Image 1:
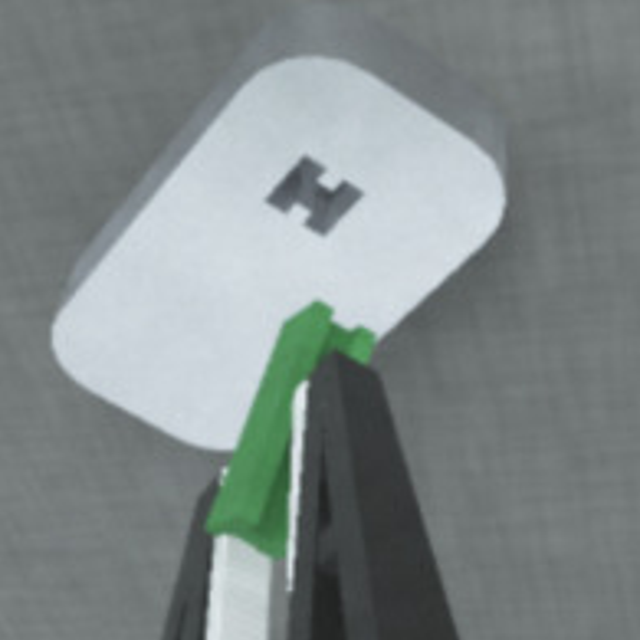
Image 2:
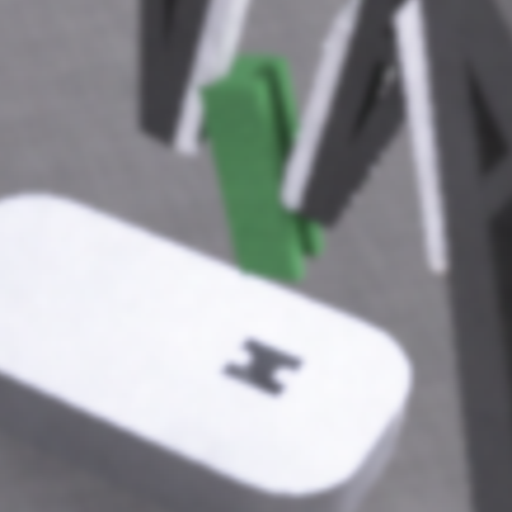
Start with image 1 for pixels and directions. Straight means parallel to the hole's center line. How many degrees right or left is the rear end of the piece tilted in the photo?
9° left.

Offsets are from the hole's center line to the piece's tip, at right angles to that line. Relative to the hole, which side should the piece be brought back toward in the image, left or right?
Left

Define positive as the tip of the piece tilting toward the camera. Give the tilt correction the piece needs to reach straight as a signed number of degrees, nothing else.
-17

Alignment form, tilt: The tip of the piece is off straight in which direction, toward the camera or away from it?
The tip is off straight by 17° toward the camera.

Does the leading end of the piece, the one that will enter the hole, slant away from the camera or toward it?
toward
